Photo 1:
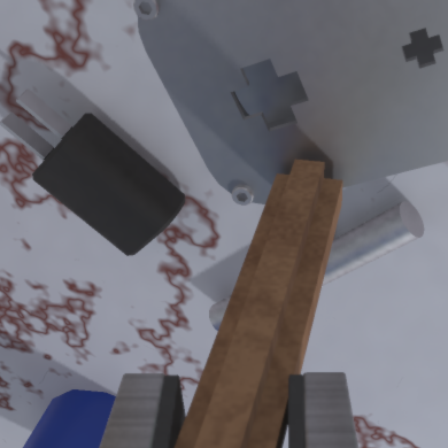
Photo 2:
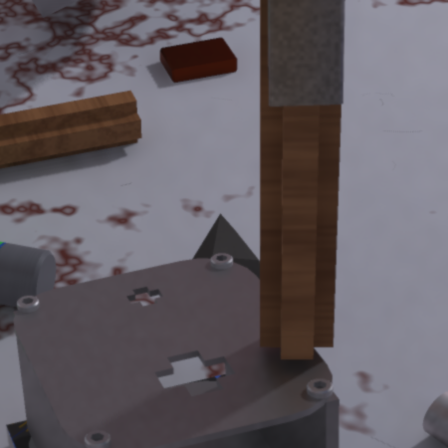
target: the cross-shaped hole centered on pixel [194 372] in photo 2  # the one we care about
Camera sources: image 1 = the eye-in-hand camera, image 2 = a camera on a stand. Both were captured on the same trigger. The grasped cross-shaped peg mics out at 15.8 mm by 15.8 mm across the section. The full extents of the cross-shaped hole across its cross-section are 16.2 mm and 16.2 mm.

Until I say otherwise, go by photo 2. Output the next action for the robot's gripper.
Swing the grasped cross-shaped peg's tail end 3° away from the camera, pivoting on its tip. Turn it 22° counterclockwise, as seen from its tail end. Shift the grasped cross-shaped peg 22 mm left and 9 mm toward the camera. Then slide it straight in.
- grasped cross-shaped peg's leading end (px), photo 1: (309, 188)
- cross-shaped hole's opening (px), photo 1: (269, 96)
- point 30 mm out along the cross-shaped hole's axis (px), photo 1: (243, 167)
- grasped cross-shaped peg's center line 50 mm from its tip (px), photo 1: (263, 338)
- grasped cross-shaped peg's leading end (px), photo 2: (296, 338)
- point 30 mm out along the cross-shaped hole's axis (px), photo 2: (188, 255)
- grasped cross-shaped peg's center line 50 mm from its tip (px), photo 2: (299, 139)
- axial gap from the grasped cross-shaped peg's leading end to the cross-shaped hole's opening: 3 mm
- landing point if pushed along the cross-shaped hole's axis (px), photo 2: (296, 347)
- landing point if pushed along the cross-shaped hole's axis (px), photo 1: (310, 183)
